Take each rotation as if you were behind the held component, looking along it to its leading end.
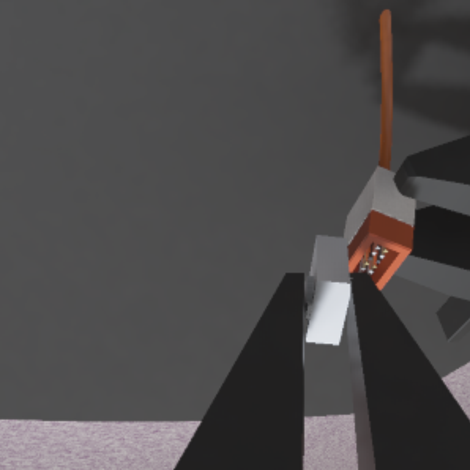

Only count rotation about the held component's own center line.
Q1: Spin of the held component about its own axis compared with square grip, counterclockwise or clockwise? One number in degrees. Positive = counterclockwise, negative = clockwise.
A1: -8
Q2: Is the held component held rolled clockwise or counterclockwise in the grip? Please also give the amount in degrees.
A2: clockwise, 8 deg
